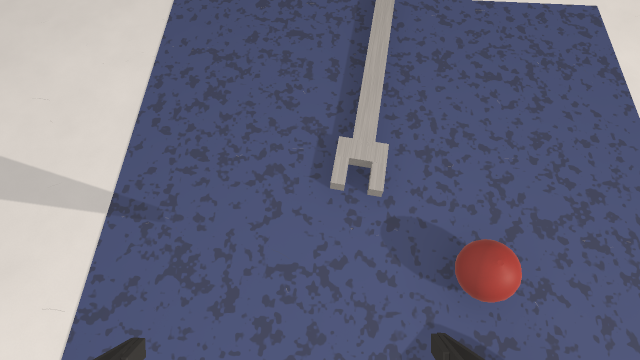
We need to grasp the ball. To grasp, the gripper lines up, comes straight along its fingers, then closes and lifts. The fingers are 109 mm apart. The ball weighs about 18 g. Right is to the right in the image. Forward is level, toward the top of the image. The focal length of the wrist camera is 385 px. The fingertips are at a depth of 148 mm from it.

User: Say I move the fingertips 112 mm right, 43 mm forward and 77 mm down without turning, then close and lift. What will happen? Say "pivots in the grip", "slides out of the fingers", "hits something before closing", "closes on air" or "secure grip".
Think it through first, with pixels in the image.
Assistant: Open fingertips: [393, 276] and [569, 273]
Their height above the table: 23 mm
Way in: clear.
The fingers overlap it by 14 mm from their tips.
Width at the pads: 35 mm
Once gripped, the pads press on it about 15° from head-on.
Weight: about 18 g
Center of mass: [487, 270]
The pads can hold that.
Answer: secure grip

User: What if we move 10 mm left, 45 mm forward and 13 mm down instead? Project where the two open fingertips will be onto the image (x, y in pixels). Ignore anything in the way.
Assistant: [155, 241] and [390, 238]
